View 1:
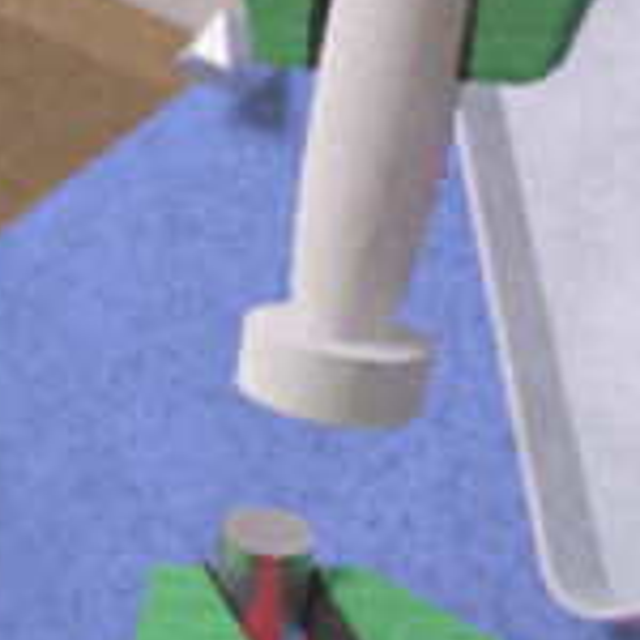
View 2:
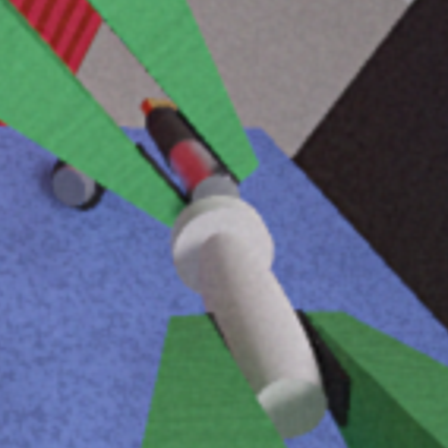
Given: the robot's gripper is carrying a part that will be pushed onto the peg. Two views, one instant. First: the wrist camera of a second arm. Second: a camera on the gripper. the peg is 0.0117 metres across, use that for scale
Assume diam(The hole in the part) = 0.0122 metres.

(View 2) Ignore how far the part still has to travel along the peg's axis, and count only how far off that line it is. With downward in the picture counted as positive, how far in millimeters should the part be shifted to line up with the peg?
-4.3 mm
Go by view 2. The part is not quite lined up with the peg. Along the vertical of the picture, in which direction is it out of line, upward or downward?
Downward
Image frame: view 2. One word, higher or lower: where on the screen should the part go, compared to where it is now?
higher
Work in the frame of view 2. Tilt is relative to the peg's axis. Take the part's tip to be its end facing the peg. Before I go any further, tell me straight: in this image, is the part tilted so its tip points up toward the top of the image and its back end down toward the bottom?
Yes
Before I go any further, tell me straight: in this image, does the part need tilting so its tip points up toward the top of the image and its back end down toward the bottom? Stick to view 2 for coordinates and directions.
No
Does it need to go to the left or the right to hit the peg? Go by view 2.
right
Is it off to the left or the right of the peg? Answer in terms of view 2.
left
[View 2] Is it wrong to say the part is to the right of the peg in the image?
Yes
